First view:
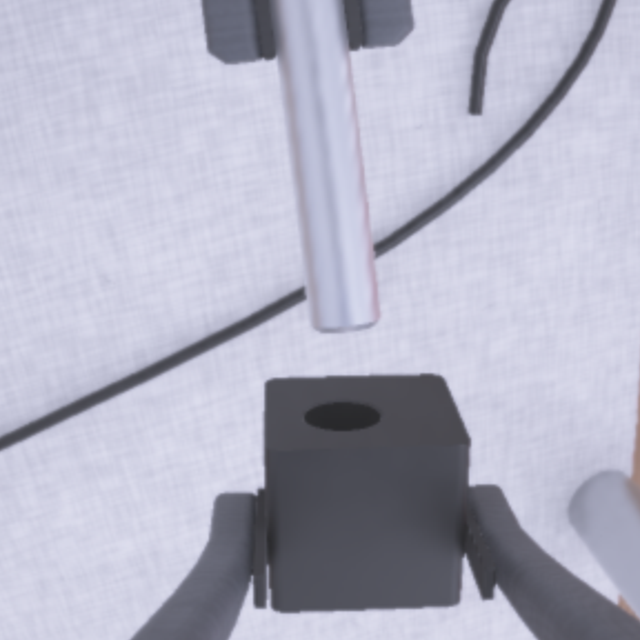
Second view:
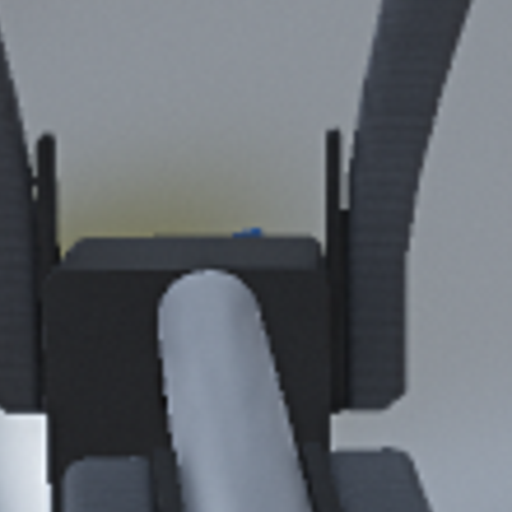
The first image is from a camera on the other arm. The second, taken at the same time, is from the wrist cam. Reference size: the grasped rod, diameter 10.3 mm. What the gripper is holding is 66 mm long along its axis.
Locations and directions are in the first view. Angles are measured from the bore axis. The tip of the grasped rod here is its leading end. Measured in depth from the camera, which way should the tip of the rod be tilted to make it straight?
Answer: Away from the camera
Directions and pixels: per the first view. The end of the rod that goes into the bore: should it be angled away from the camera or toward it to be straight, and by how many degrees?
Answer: Away from the camera, 9.4°
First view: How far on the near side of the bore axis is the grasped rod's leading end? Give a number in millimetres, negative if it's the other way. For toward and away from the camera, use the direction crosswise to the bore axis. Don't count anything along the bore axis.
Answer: 10.8
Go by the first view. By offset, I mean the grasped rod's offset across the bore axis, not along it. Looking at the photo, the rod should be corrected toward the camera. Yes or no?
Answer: No
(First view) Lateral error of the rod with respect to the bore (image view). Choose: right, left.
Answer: Right
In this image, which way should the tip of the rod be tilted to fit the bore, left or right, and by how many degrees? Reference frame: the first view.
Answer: Left, 6.1 degrees
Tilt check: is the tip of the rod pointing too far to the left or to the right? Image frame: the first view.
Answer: right
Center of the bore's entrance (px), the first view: (342, 414)
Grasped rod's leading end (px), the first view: (346, 328)
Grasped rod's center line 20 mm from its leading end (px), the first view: (330, 190)
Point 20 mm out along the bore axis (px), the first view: (341, 294)
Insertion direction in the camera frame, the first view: [0.02, 0.89, 0.46]
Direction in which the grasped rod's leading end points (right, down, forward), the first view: [0.12, 0.94, 0.31]
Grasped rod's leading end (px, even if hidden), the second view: (207, 316)
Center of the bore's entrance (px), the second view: (215, 385)
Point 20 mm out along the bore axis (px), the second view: (209, 424)
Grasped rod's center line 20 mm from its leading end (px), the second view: (221, 386)
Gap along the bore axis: 18.0 mm
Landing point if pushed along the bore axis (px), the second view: (213, 289)
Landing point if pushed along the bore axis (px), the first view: (347, 442)
